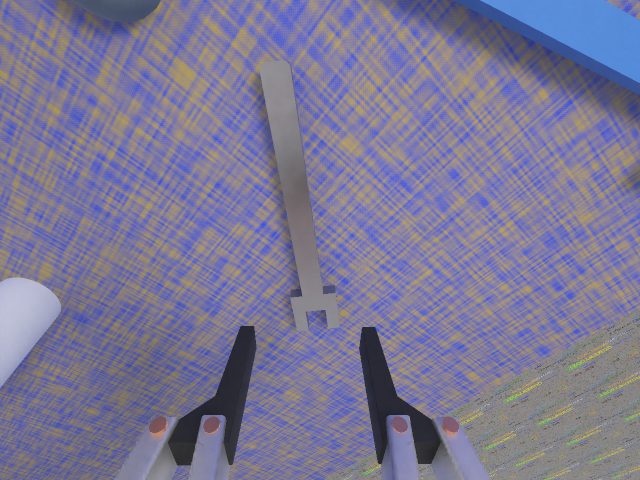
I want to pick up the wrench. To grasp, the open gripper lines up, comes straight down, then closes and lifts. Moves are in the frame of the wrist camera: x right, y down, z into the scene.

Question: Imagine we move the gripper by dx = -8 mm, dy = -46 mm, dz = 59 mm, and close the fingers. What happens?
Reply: The fingers miss it, and close on air.
